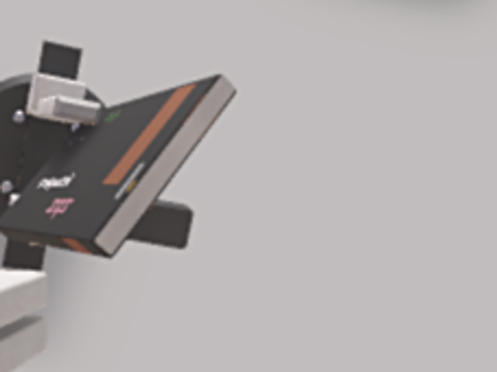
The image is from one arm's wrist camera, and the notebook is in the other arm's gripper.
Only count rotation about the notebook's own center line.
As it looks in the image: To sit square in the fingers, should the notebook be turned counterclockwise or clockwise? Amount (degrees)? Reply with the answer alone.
counterclockwise, 32°
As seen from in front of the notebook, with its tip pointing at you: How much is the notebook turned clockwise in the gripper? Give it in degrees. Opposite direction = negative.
+32
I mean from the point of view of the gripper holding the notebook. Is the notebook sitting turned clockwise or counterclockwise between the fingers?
counterclockwise
